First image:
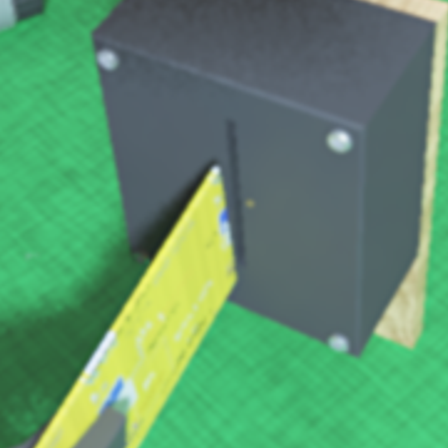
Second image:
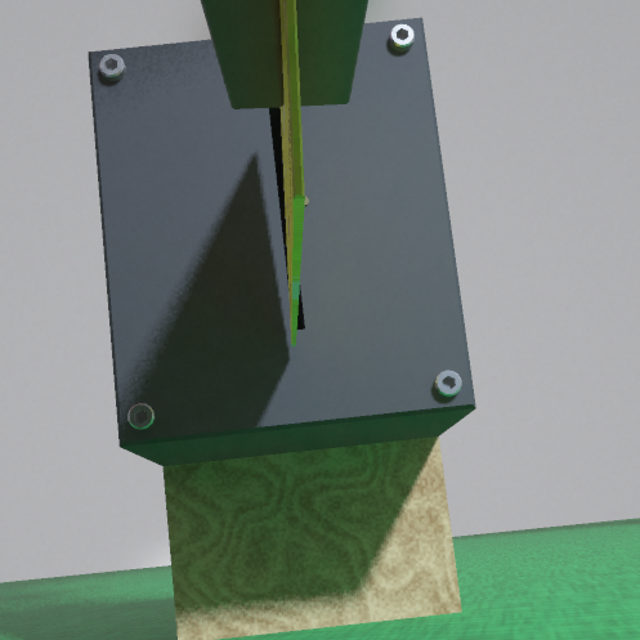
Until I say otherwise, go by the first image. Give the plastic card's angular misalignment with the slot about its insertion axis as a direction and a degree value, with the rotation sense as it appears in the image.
clockwise 4 deg
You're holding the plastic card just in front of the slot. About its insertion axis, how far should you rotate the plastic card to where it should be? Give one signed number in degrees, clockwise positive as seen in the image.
-4°
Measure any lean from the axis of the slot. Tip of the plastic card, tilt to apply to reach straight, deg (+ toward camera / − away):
-7°
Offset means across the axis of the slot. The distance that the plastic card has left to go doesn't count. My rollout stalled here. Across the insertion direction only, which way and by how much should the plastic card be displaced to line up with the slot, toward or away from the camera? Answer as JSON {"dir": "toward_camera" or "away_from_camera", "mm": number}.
{"dir": "toward_camera", "mm": 4.7}
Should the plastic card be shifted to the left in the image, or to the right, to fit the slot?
It should be shifted to the left.
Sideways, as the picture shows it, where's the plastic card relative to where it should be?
Too far right
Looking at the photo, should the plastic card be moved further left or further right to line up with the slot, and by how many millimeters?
Further left, 2.4 mm
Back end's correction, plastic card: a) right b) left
b
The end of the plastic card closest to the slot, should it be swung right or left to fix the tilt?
It should be swung right.
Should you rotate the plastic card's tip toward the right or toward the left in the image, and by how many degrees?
Toward the right, 5°
